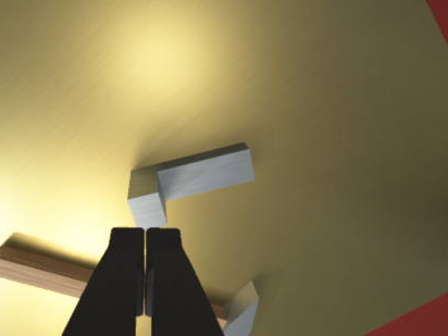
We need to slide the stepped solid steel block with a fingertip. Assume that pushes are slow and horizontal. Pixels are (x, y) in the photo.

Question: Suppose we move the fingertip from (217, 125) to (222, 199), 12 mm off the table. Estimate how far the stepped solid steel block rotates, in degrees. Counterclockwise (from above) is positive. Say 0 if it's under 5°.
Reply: -51

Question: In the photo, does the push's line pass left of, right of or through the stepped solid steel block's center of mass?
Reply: Right of it

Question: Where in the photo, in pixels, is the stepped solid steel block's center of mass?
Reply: (177, 183)

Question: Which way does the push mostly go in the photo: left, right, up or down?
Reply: down
